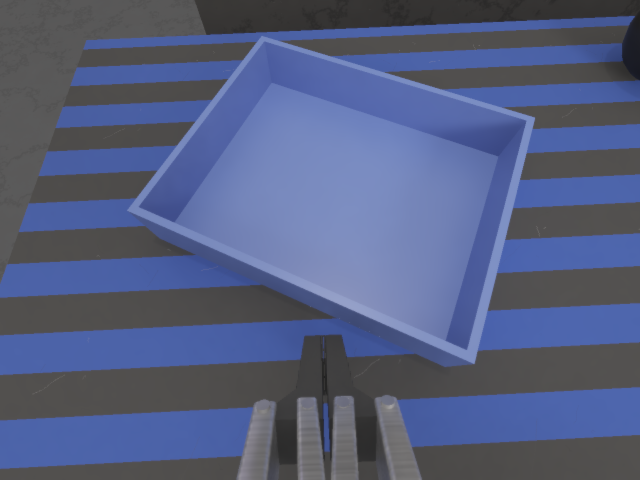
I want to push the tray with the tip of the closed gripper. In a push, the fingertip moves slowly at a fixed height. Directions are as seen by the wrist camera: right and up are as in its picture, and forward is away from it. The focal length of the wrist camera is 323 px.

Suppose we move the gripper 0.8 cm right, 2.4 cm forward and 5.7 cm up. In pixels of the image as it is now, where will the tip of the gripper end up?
[336, 235]

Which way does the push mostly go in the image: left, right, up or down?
up

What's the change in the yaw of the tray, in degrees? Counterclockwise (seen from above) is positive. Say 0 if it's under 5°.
0

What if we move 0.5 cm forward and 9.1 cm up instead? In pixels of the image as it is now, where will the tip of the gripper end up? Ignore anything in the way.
[323, 165]
